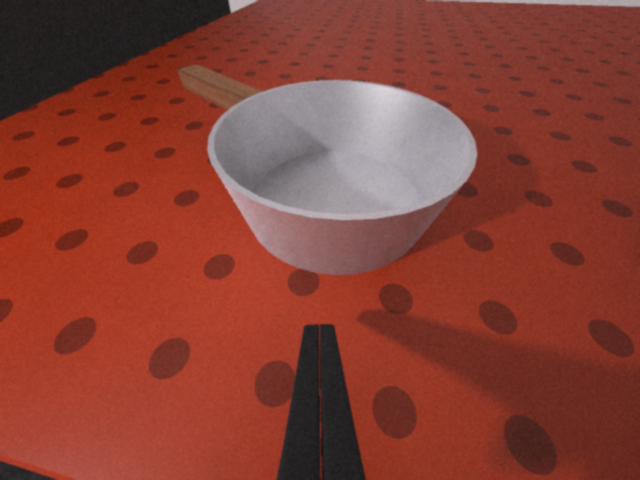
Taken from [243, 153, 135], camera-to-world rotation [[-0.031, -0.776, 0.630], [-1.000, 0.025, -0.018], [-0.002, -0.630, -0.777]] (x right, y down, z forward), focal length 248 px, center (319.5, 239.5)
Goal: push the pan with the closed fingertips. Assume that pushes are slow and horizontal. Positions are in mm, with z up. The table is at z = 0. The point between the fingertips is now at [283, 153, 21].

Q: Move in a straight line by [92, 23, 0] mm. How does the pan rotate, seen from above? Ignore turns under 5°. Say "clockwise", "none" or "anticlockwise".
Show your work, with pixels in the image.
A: The push goes from [319, 328] to [281, 195].
In the image, it goes mostly up.
The center of mass is at [330, 174].
The push's line passes left of the center of mass.
Pushing up, left of the center of mass, turns it clockwise.
Answer: clockwise

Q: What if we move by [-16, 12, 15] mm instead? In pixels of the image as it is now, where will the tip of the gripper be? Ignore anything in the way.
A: [287, 357]
